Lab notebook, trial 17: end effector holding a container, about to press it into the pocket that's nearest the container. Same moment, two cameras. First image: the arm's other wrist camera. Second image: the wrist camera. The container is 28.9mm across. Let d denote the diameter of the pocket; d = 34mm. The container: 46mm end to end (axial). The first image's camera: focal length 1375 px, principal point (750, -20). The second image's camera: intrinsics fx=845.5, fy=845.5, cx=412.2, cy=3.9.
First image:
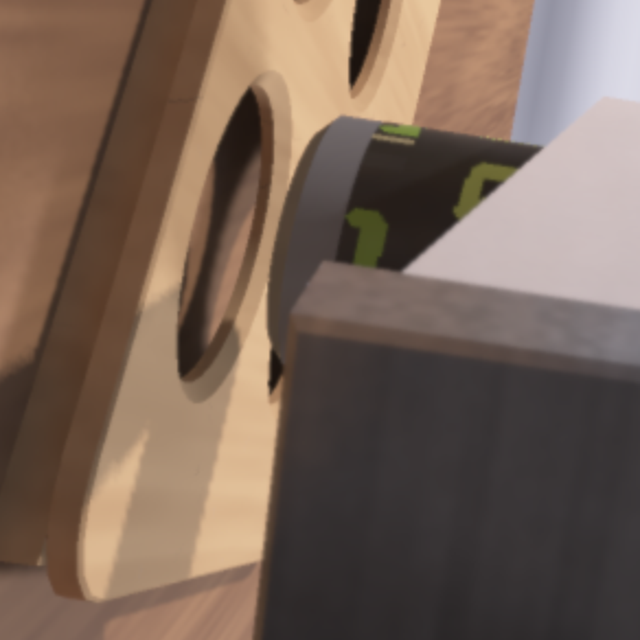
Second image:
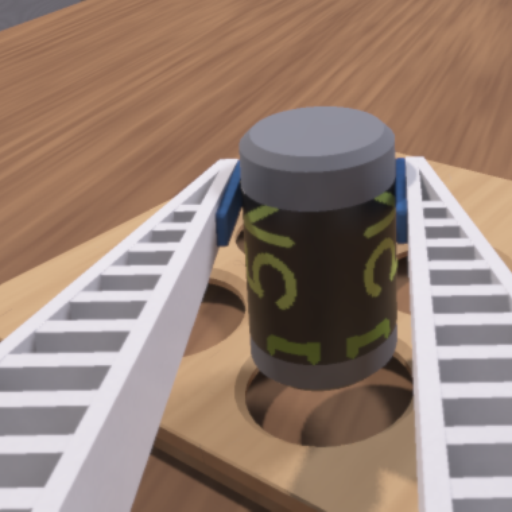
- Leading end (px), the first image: (301, 237)
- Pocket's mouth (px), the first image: (240, 232)
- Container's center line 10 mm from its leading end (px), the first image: (388, 250)
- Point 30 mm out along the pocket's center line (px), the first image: (499, 272)
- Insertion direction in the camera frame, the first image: [-0.98, -0.17, -0.07]
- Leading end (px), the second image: (324, 349)
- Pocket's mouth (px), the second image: (330, 378)
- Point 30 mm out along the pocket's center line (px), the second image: (326, 242)
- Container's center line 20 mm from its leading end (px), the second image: (321, 258)
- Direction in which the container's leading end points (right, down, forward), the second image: [0.01, 0.97, 0.23]
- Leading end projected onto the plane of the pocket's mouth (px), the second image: (325, 380)
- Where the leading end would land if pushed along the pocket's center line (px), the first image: (239, 227)
